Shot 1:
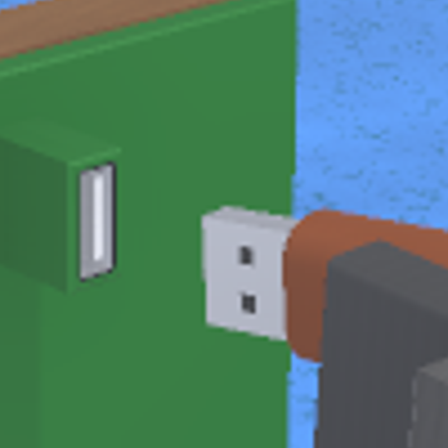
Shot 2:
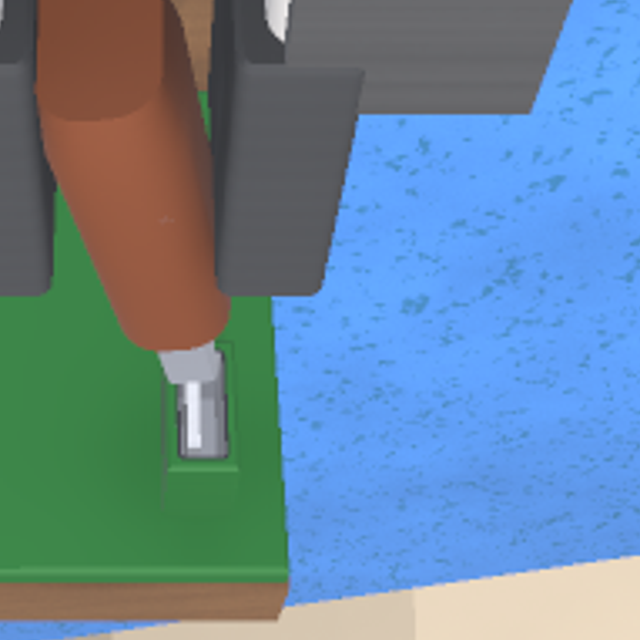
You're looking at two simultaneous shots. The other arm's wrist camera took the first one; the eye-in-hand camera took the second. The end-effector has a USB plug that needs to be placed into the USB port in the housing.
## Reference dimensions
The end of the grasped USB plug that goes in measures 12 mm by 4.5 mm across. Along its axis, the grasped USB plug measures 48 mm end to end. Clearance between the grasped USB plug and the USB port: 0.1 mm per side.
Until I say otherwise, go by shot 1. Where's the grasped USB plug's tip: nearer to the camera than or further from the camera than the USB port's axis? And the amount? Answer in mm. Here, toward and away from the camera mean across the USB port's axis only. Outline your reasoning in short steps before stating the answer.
Shot 1: leading end at (215, 264), USB port at (96, 221)
Shot 2: leading end at (191, 325), USB port at (201, 403)
Let g be the gap along the axis, d the offset away from shot 1's camera, and s the offset downward in shot 1
s ≈ -0.5 mm
In shot 1 it looks 13.4 mm out along the axis: 0.71 g + 0.7 d = 13.4
In shot 2 it looks -2.0 mm across the axis (right is positive): -0.93 d + 0.36 s = -2.0
Solving: g = 16.9 mm, d = 2.0 mm
So: 2.0 mm further
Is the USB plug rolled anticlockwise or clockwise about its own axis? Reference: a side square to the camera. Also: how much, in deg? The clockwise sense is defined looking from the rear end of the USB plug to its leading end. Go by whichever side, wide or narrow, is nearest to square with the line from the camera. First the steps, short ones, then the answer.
Across its leading end, its midline runs from (213, 210) to (218, 318)
Square to the camera, that would run from (226, 209) to (204, 320)
So it's rolled about 23° anticlockwise
So: 23 deg anticlockwise
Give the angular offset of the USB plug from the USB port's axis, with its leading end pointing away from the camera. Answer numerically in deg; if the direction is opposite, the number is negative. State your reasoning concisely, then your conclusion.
If it were straight, the USB plug would be seen about 48° from end-on
It's seen about 55° from end-on
Its rear end leans 55 - 48 = 7° further from the camera, so its leading end points nearer to the camera
So: -7
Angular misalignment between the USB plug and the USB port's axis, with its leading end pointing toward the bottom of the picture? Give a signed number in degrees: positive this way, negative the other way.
9
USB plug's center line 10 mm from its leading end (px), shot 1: (293, 280)
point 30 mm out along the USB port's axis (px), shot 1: (291, 300)
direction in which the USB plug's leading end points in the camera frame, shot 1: [-0.78, -0.13, 0.61]
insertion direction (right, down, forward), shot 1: [-0.66, -0.24, 0.71]
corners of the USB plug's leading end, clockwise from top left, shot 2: (167, 271), (212, 268), (216, 382), (169, 385)
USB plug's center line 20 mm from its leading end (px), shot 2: (161, 232)
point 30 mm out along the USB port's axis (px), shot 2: (220, 261)
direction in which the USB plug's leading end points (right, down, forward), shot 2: [0.16, 0.44, 0.88]
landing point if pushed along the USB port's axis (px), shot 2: (183, 398)
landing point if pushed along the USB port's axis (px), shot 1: (110, 222)
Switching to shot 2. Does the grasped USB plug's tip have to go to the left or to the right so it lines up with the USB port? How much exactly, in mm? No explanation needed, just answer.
2.0 mm right
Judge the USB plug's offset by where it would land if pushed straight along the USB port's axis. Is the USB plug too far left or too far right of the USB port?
left
